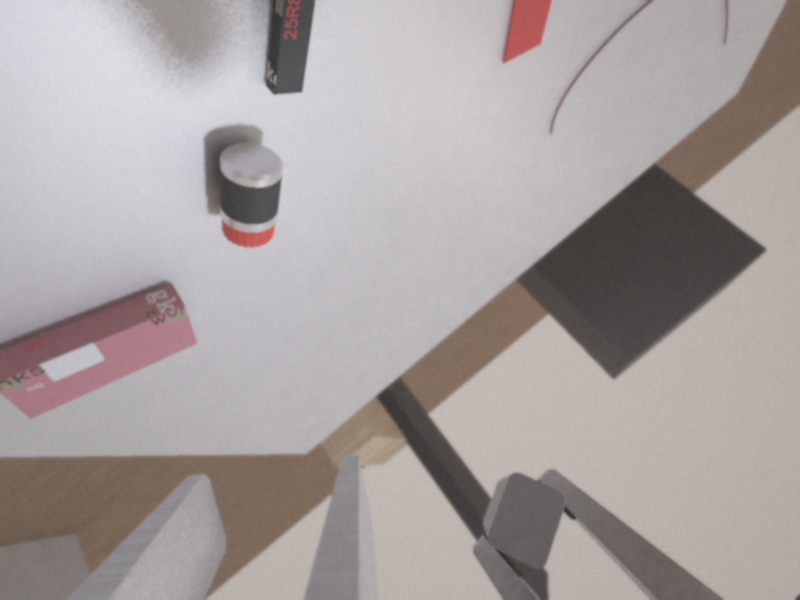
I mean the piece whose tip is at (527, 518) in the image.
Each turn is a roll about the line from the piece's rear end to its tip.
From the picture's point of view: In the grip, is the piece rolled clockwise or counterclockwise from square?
counterclockwise
